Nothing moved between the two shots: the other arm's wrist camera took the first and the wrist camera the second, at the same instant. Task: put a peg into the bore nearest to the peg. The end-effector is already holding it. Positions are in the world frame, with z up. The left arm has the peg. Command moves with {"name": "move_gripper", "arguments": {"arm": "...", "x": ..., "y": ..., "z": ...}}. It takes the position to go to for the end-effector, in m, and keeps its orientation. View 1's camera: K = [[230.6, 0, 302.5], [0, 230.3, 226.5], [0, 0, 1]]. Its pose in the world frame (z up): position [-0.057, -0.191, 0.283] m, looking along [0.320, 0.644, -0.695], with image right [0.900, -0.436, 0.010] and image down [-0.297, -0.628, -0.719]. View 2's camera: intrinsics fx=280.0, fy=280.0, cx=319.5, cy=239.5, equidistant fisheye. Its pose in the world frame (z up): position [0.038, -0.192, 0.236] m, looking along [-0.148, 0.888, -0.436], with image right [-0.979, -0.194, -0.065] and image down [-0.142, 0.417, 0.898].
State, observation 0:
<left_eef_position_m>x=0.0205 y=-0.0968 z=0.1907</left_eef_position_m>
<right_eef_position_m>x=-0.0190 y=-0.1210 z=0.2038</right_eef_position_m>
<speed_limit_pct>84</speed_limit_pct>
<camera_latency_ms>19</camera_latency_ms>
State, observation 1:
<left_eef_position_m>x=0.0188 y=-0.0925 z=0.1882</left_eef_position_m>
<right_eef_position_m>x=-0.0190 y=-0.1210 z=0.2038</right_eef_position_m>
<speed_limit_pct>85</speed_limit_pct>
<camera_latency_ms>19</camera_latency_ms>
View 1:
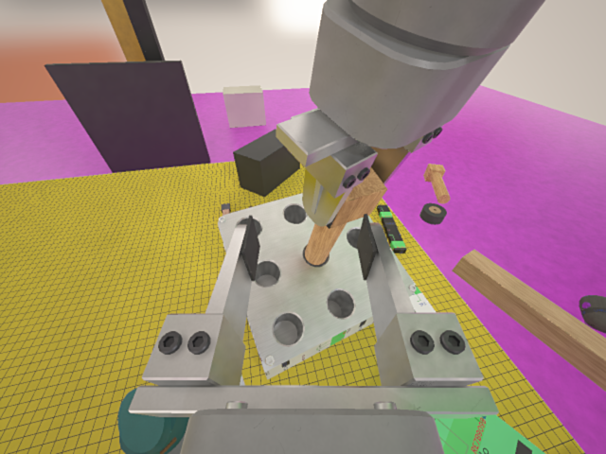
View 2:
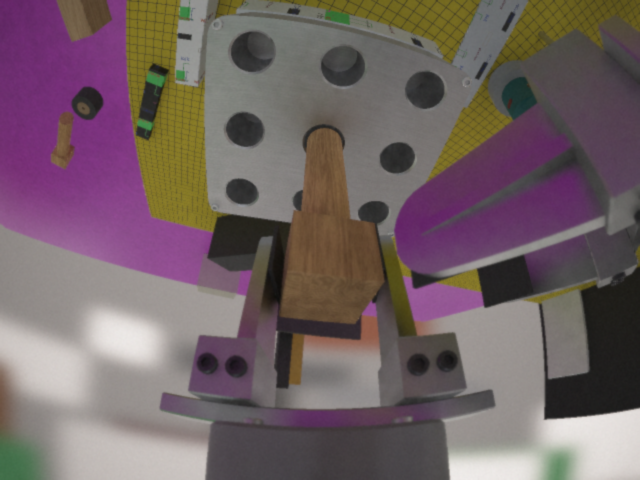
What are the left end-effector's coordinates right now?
x=0.0188 y=-0.0925 z=0.1882
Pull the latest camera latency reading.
19 ms
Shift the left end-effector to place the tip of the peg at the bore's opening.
{"name": "move_gripper", "arguments": {"arm": "left", "x": 0.0193, "y": -0.0924, "z": 0.1880}}
